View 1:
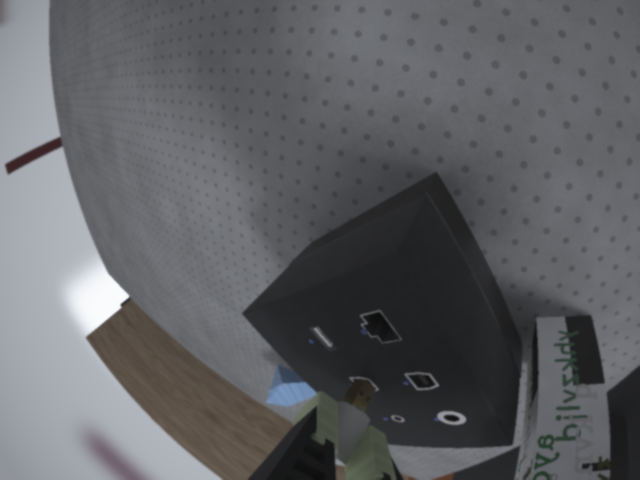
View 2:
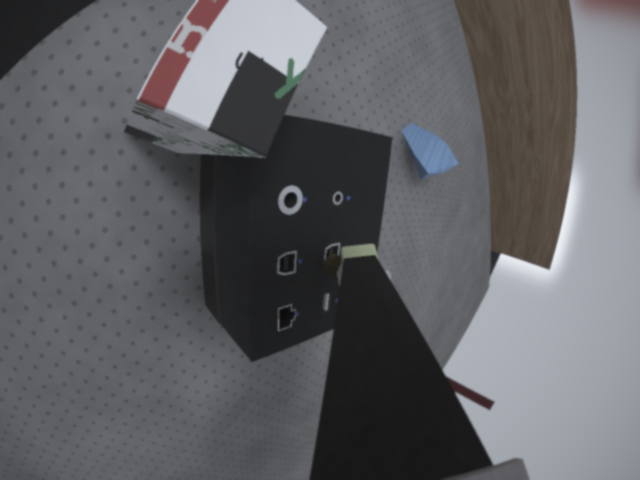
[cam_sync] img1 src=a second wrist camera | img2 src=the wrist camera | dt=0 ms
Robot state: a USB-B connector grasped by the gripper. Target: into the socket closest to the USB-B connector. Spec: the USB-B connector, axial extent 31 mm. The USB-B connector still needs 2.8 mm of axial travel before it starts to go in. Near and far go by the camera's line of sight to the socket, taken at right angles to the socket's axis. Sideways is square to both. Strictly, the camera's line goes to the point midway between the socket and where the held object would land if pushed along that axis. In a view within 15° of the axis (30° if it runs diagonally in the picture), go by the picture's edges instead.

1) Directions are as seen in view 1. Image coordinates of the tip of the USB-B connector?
(365, 385)

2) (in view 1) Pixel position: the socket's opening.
(364, 384)

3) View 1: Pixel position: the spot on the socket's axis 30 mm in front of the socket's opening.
(329, 448)

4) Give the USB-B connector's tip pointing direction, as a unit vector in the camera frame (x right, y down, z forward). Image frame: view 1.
[0.48, -0.51, 0.71]

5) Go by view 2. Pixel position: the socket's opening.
(332, 254)

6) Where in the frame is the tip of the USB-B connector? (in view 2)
(328, 263)

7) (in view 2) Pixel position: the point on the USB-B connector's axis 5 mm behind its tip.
(336, 267)

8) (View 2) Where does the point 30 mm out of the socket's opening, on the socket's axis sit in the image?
(380, 275)

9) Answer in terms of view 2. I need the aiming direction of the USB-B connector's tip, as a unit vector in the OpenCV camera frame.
[-0.70, -0.27, 0.67]

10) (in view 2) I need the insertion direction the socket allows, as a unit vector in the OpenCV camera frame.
[-0.67, -0.28, 0.69]

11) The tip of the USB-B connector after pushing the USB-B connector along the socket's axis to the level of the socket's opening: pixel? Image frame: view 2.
(324, 261)

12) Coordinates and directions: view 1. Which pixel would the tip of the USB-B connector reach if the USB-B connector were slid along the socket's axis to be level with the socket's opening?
(368, 379)

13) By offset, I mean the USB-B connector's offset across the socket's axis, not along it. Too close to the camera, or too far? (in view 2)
Too close.

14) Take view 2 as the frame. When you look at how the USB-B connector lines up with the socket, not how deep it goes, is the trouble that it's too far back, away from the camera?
No

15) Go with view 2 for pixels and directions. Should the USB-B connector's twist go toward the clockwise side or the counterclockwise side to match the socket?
clockwise

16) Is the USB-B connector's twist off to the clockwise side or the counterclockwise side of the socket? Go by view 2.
counterclockwise

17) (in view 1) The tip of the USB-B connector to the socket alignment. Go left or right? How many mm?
0 mm
